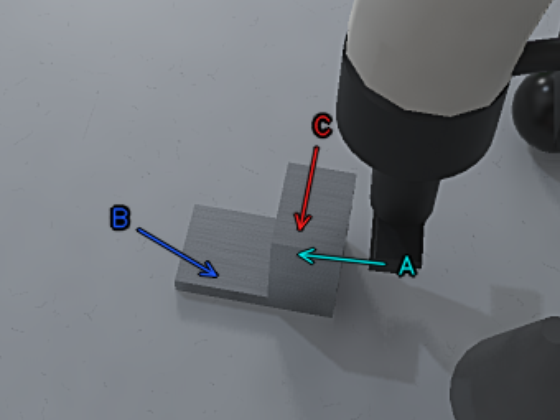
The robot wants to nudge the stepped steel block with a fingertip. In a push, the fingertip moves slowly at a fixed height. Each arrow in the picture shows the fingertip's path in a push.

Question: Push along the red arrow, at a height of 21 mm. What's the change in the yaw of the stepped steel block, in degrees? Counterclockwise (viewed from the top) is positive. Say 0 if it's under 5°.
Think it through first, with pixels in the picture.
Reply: The push goes from [316, 147] to [300, 228].
In the picture, it goes mostly down.
The center of mass is at [295, 243]. Projected to the push's height, it's at [295, 249].
The push's line passes through the center of mass.
Pushing down, through the center of mass, slides it with almost no turn.
Answer: 0
